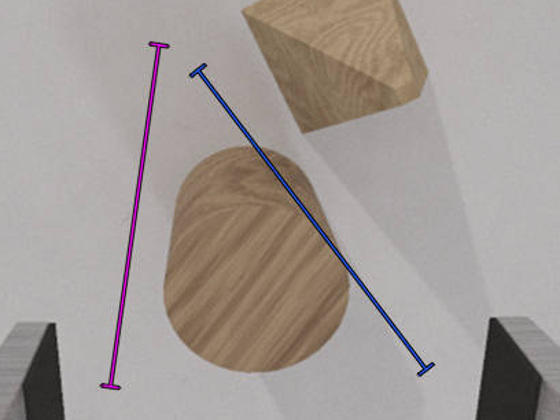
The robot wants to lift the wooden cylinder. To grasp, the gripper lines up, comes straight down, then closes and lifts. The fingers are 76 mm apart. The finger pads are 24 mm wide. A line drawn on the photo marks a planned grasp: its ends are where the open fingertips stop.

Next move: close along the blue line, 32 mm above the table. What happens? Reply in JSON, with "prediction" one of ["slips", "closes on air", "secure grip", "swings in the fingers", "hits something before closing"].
{"prediction": "secure grip"}
